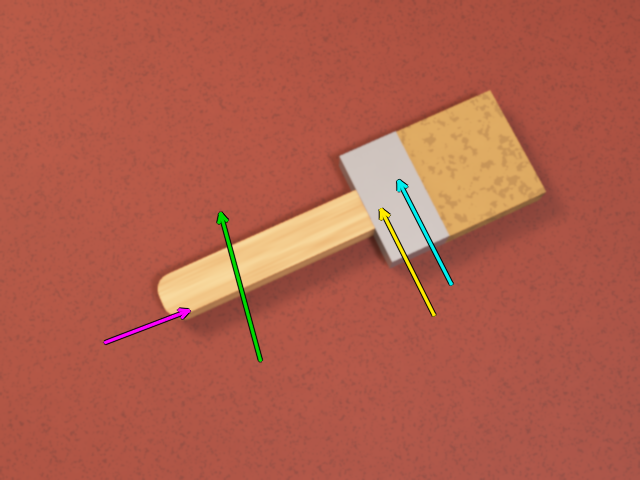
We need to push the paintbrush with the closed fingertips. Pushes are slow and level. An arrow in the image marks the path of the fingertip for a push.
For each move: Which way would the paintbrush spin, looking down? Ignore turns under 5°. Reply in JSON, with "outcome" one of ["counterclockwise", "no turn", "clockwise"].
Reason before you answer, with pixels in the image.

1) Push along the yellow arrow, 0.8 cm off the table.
Center of mass: [377, 206]
Path: [433, 314] to [381, 210]
The line of the push goes through the center of mass.
That leaves almost no lever to turn it.
Answer: {"outcome": "no turn"}
